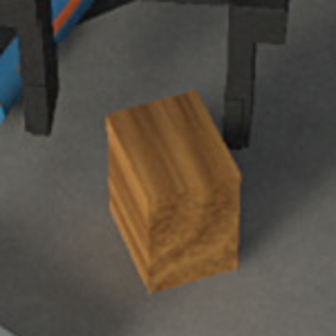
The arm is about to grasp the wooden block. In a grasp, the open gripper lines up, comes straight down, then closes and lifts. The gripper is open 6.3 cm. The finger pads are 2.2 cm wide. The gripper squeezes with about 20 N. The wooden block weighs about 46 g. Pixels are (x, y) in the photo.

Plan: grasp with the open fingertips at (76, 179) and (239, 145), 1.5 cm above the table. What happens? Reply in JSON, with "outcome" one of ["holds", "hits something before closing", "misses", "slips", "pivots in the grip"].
{"outcome": "holds"}
